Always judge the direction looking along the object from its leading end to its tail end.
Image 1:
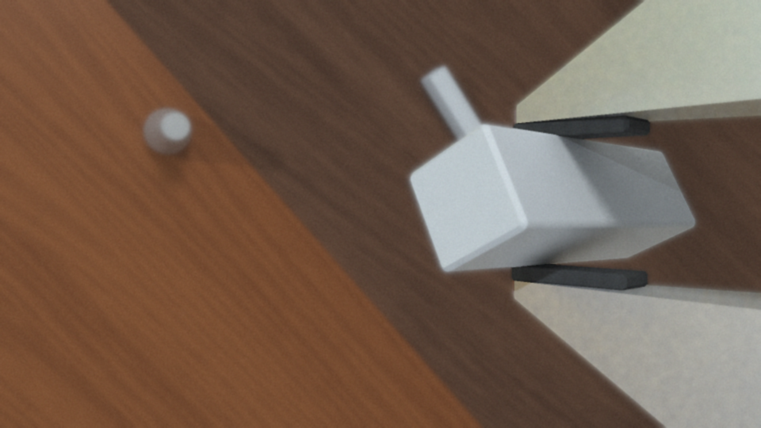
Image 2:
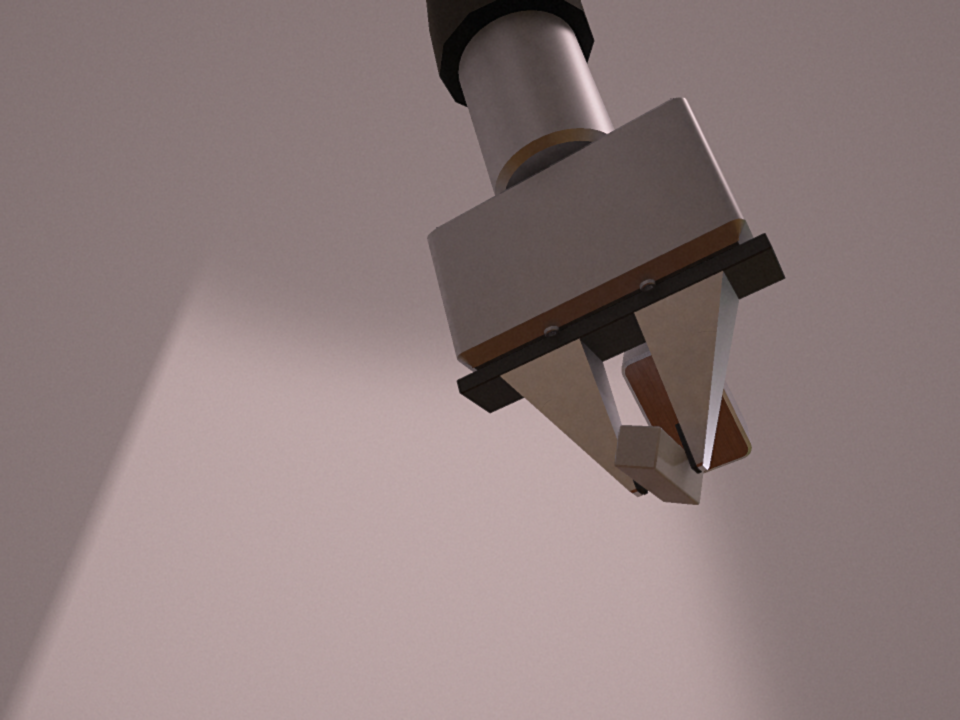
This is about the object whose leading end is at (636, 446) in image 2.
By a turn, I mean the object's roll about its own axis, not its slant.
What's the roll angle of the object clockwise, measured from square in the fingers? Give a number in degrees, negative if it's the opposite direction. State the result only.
27
